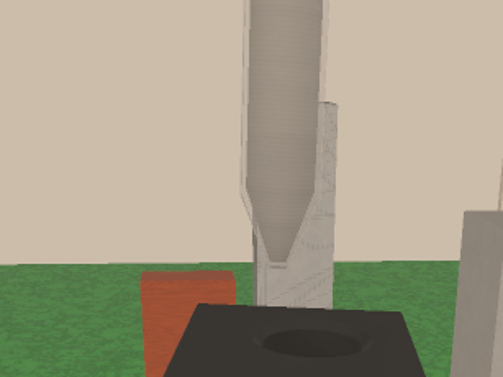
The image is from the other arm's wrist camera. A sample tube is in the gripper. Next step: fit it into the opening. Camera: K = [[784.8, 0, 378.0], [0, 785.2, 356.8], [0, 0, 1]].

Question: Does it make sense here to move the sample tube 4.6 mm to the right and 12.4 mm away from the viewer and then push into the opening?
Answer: Not yet. That move goes the wrong way. Swing the sample tube's back end 4° toward the viewer, pivoting on its tip. Shift the sample tube 4.6 mm to the right and 12.4 mm toward the viewer. Then push it straight in.
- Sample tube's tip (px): [277, 267]
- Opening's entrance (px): [312, 336]
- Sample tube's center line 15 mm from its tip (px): [281, 147]
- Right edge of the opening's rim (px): [363, 338]
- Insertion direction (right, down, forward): [-0.07, 0.94, 0.34]
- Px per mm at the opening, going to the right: 8.5
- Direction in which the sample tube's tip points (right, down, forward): [-0.07, 0.96, 0.27]
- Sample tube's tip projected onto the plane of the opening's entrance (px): [276, 305]
